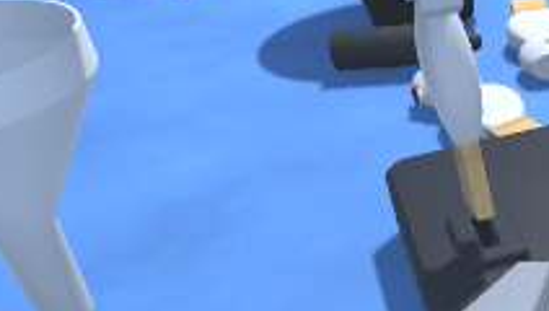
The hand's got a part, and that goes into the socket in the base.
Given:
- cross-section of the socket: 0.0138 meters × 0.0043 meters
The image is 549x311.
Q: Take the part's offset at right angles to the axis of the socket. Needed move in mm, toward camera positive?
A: -4.9 mm

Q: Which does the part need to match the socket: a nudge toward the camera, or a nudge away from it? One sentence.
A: It needs a nudge away from the camera.

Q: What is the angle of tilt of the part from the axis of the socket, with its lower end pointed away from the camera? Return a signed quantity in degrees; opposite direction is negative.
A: -11

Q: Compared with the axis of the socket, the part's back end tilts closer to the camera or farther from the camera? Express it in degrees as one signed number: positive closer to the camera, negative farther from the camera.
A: -11

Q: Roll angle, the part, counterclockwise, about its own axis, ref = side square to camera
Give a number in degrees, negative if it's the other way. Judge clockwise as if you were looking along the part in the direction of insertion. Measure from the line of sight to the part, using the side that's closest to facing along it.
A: 7

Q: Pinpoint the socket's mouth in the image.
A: (485, 231)

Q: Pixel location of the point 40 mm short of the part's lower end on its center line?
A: (439, 30)

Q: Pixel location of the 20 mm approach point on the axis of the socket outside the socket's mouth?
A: (470, 155)

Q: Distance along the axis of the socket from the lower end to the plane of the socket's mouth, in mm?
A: 9.0 mm

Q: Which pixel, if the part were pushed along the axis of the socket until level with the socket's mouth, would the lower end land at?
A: (486, 242)

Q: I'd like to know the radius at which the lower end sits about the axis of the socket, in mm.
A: 4.9 mm
